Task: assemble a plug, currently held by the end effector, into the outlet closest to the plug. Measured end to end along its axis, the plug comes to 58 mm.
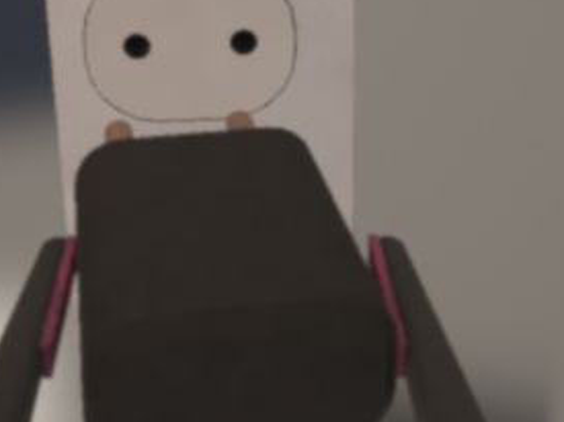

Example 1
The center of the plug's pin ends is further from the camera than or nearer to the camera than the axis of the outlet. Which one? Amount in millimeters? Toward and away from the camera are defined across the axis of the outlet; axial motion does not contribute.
further, 4 mm
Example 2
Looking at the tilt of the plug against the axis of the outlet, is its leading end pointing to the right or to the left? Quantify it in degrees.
left, 7.6°
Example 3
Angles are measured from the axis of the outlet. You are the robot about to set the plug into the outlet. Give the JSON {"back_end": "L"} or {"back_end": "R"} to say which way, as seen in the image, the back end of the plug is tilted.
{"back_end": "R"}
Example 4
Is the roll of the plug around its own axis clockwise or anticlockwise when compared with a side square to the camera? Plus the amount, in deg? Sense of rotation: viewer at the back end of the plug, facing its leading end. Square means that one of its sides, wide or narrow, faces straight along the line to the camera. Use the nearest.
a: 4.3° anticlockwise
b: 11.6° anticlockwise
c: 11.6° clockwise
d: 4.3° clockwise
c
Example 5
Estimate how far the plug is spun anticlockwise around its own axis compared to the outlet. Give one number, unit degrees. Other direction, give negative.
-1.5
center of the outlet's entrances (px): (190, 44)
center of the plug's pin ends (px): (179, 125)
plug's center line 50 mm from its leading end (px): (233, 343)
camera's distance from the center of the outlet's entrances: 17.6 cm
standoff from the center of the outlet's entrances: 22 mm
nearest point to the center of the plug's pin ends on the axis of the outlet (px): (190, 100)
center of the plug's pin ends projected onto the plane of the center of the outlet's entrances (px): (180, 67)
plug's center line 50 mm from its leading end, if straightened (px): (173, 344)
